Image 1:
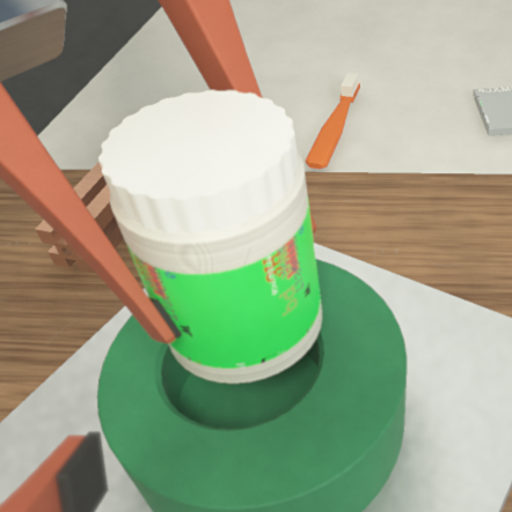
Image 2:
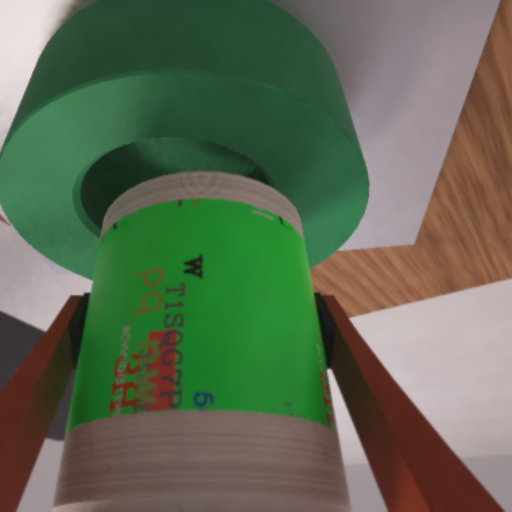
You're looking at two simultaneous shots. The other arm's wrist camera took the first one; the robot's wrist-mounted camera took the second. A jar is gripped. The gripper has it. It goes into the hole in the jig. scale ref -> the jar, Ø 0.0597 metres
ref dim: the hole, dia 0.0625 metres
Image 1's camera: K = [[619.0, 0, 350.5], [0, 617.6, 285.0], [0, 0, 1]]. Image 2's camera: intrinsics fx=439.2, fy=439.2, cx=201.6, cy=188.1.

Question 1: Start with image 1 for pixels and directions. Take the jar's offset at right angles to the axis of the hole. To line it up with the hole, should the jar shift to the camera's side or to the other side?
the camera's side
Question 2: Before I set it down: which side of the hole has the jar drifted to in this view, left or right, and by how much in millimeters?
Right, 5.8 millimeters
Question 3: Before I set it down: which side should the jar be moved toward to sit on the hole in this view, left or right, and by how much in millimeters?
Left, 5.8 millimeters
